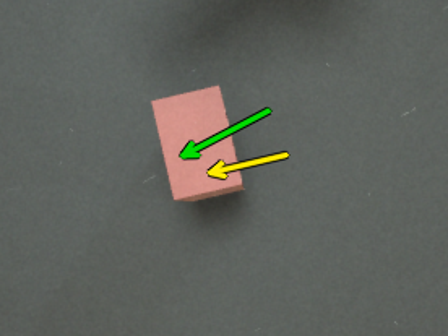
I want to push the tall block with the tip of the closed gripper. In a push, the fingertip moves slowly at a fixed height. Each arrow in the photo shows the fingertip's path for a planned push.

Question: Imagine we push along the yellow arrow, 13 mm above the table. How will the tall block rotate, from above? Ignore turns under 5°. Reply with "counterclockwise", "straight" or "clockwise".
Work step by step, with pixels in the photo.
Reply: The push goes from [286, 154] to [210, 172].
In the photo, it goes mostly left.
The center of mass is at [203, 151]. Projected to the push's height, it's at [208, 156].
The push's line passes below the center of mass.
Pushing left, below the center of mass, turns it clockwise.
Answer: clockwise
